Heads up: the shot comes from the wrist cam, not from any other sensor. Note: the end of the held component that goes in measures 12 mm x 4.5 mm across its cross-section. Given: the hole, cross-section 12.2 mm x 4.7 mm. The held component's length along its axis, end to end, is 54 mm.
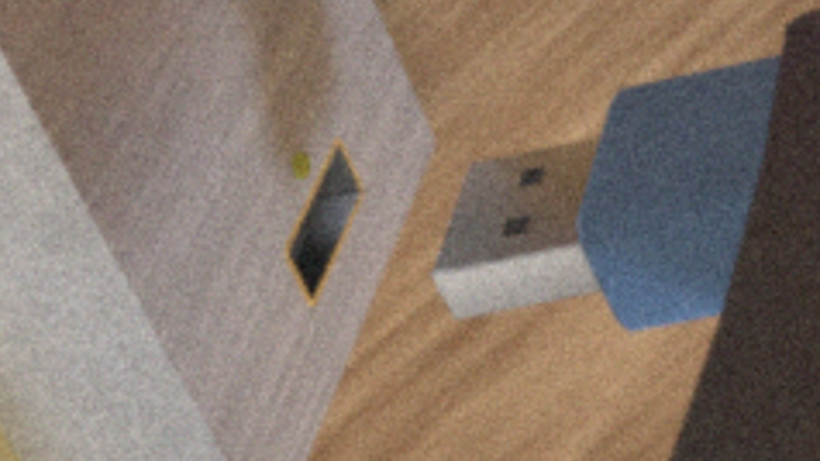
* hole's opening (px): (325, 220)
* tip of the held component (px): (461, 240)
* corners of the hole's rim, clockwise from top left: (338, 142), (361, 191), (311, 302), (286, 252)
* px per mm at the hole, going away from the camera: 6.4
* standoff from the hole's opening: 10 mm
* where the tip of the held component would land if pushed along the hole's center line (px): (324, 261)
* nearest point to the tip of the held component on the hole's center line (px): (461, 198)
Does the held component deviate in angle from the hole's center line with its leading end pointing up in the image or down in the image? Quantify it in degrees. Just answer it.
2° down
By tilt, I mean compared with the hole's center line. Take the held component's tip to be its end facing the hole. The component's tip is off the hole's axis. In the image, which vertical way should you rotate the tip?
Up
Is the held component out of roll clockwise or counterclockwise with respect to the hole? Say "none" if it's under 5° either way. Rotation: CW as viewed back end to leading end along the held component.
none
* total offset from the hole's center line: 3 mm
